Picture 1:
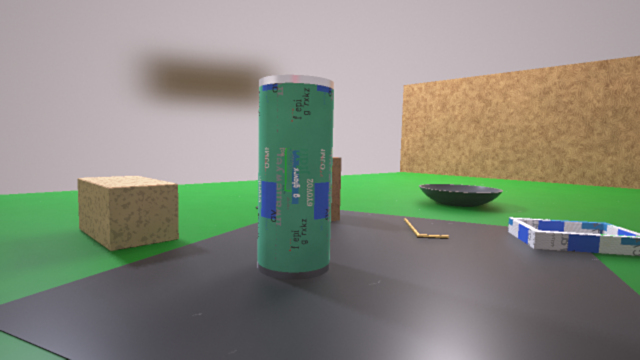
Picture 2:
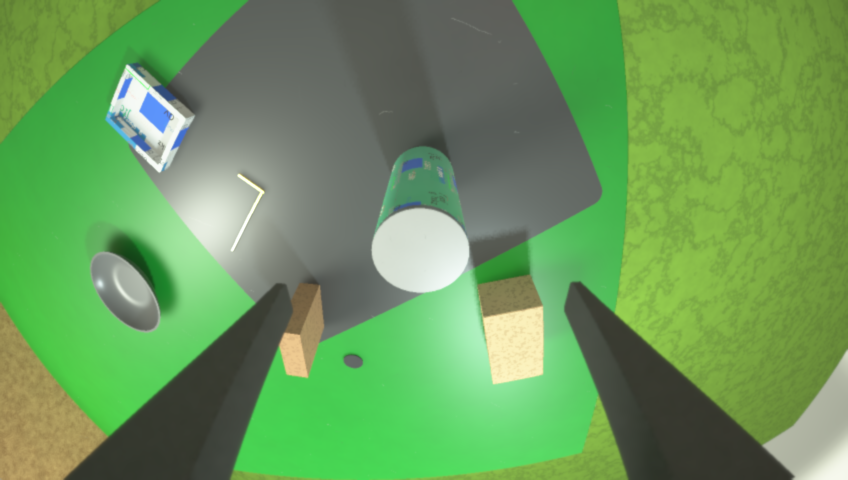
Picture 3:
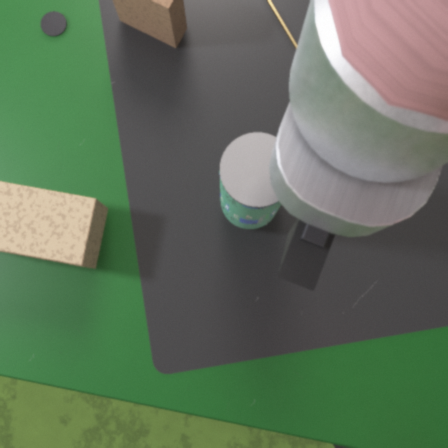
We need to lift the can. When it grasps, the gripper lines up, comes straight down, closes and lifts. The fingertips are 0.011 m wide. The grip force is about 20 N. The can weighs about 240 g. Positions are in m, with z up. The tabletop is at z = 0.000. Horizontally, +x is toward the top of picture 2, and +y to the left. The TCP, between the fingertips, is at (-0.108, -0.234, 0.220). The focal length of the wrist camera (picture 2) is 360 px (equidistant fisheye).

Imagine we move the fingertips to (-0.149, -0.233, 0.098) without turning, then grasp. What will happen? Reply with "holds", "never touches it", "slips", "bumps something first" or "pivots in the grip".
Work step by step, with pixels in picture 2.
Open fingertips: (362, 231) and (491, 230)
Their height above the table: 0.098 m
Way in: clear.
The fingers overlap it by 0.036 m from their tips.
Width at the pads: 0.053 m
Once gripped, the pads press on it head-on.
Weight: about 240 g
Center of mass: (421, 204), 0.005 m horizontally from the middle of where it's gripped
The pads can hold that.
Answer: holds
